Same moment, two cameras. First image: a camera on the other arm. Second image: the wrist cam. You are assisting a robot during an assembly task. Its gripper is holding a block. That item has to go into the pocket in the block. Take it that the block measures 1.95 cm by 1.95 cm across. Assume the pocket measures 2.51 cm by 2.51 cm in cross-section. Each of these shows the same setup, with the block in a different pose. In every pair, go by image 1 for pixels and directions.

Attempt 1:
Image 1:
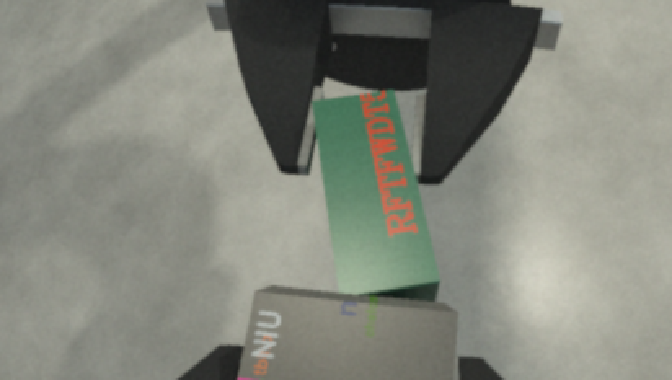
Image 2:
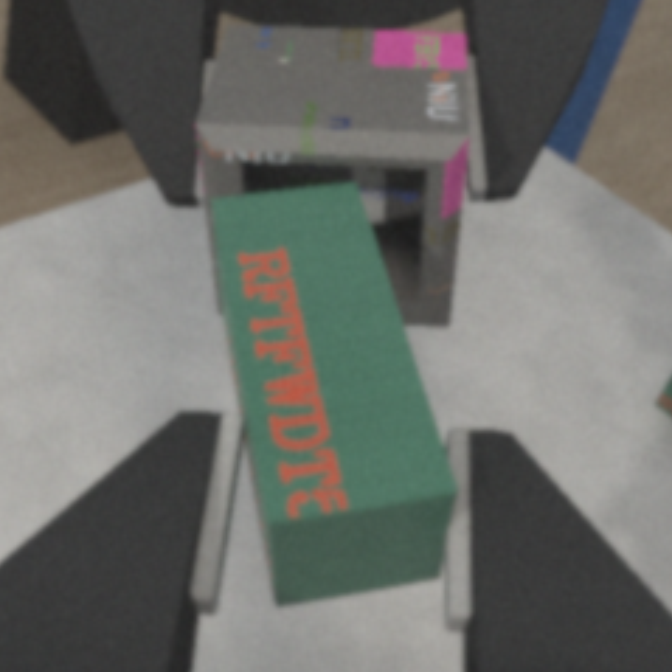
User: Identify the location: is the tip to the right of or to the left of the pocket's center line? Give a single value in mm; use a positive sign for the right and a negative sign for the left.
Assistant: 6.6
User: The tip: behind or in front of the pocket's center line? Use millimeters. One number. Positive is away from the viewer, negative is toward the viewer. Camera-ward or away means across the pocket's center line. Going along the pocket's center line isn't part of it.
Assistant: -0.9
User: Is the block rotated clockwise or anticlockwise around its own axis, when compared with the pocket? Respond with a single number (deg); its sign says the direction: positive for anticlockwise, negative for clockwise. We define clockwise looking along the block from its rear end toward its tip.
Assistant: -1.2
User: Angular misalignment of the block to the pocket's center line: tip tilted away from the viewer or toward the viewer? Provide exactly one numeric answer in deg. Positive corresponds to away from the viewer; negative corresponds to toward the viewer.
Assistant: -1.7
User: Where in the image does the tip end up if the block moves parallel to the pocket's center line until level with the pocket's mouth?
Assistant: (389, 321)

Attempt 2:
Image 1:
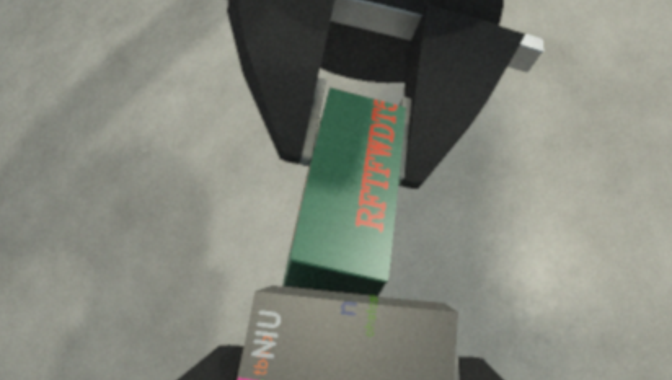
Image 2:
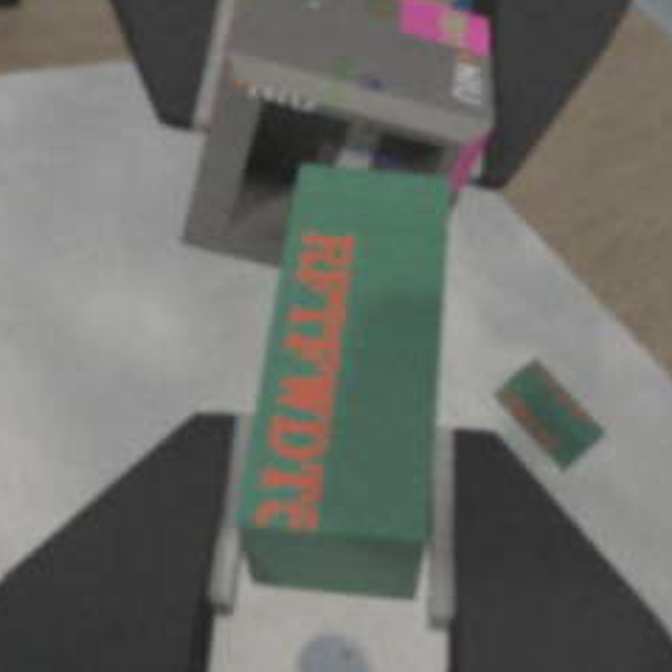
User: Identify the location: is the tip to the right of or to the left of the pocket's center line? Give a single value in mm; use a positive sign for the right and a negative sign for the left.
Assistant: -6.2
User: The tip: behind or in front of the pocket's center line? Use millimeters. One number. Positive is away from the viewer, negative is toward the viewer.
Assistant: -0.7
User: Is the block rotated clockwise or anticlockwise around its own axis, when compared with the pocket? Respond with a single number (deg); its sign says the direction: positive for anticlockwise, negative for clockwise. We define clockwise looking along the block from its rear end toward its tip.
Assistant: 14.4
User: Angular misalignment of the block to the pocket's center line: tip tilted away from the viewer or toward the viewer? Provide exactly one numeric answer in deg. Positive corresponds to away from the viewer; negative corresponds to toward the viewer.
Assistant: -7.4
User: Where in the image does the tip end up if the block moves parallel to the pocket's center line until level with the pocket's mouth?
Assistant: (326, 313)

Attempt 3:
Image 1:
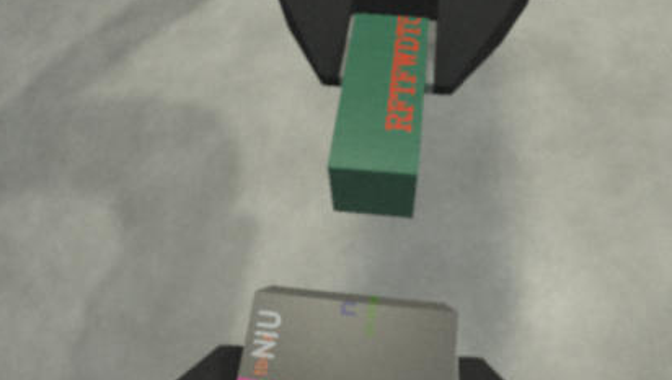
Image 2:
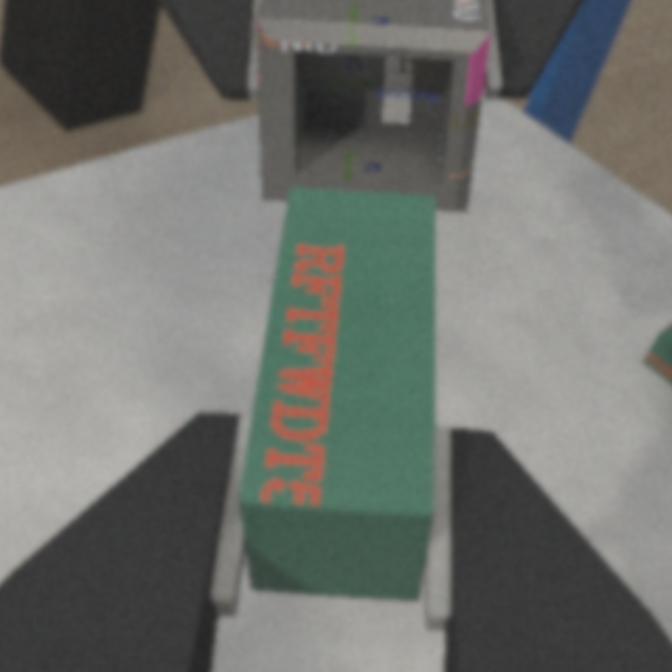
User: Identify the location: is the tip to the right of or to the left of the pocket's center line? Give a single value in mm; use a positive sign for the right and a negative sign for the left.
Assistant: 0.0
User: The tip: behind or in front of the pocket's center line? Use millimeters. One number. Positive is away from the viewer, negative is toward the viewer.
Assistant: 0.0
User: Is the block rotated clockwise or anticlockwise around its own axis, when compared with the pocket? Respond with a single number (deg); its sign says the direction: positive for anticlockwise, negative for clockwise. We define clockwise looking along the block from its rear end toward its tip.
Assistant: 0.0
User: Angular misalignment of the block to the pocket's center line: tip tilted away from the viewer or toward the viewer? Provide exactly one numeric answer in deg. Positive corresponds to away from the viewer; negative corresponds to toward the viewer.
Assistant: 0.0
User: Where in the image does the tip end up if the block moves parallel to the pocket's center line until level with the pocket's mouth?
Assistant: (356, 318)

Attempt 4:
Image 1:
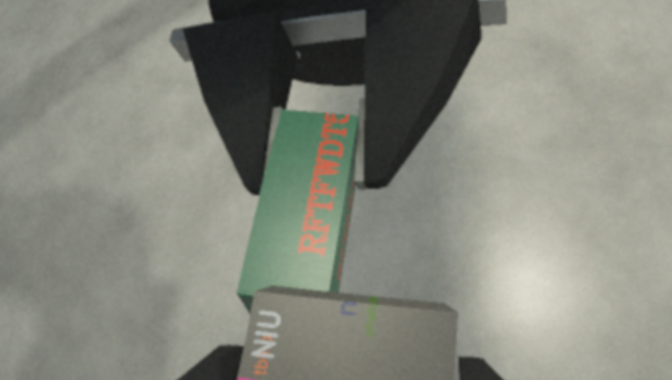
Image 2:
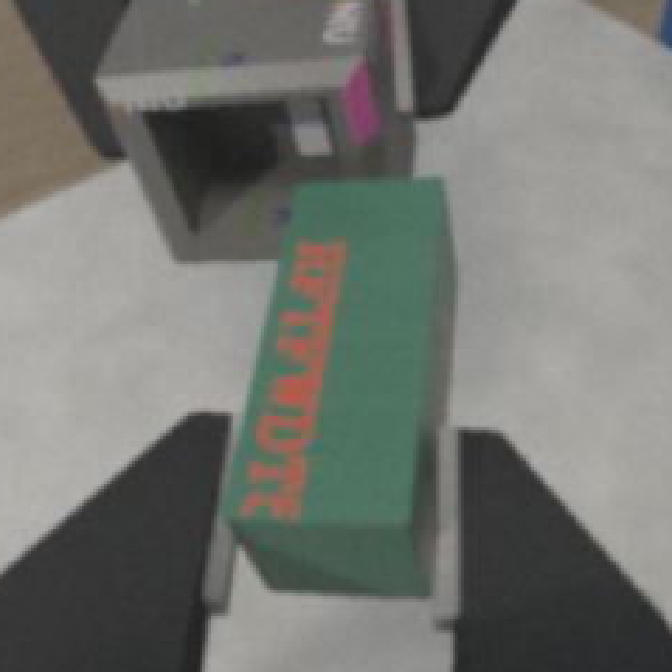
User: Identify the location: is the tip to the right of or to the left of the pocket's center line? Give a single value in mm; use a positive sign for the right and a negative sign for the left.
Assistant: -14.9
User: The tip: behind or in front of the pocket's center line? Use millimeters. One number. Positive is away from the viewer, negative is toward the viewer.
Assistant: 11.7
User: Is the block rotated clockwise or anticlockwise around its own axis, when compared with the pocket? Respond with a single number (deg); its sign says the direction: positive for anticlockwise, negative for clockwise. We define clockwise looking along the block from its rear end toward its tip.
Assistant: 0.1
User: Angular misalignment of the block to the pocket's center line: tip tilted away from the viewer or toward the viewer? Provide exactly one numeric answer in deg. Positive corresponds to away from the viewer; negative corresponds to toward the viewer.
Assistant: 1.0
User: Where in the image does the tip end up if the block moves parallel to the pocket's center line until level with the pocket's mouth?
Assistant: (285, 324)

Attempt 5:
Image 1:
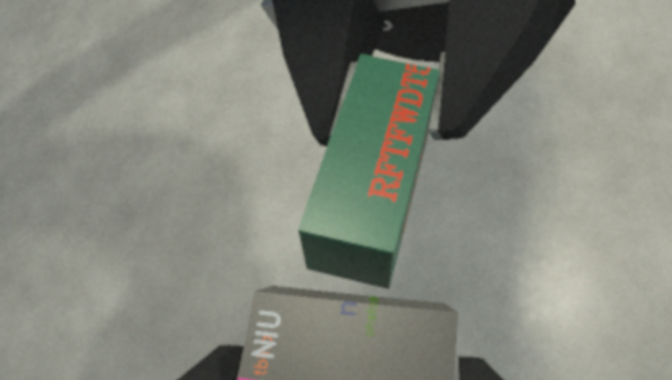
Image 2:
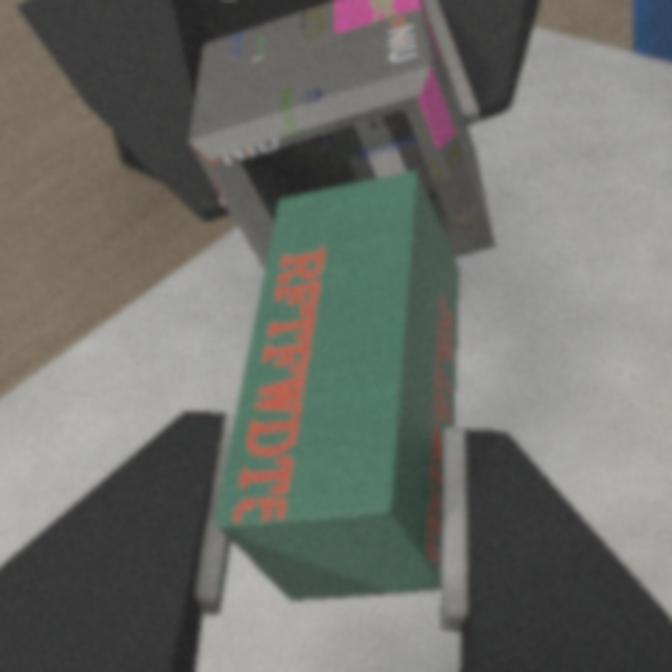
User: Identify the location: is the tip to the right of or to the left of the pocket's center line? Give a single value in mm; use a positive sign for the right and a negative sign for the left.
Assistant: -3.8
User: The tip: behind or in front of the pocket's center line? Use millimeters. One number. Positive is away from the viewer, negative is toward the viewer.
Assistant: -1.8
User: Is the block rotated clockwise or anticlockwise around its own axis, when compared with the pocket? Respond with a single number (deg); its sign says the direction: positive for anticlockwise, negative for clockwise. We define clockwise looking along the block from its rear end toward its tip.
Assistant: 1.3
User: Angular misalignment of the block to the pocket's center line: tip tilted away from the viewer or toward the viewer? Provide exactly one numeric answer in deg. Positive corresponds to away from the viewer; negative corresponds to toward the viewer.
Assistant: 0.7
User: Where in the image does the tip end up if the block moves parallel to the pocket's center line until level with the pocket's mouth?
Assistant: (338, 313)
